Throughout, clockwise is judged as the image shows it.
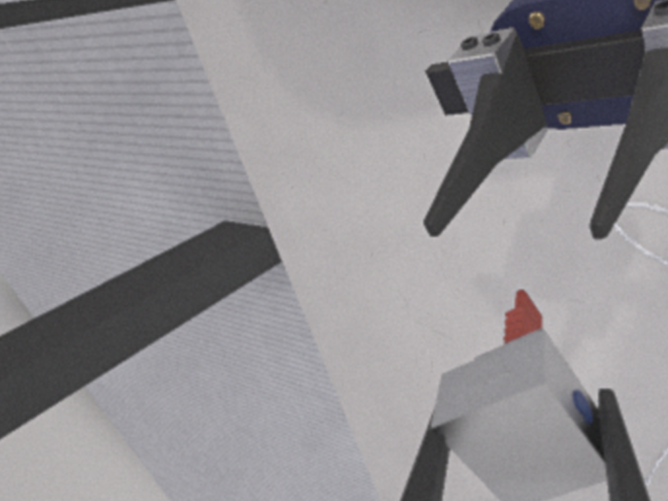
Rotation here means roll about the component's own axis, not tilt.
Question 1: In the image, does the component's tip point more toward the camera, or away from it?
away
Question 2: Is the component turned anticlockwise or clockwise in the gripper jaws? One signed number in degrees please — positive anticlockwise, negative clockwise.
30
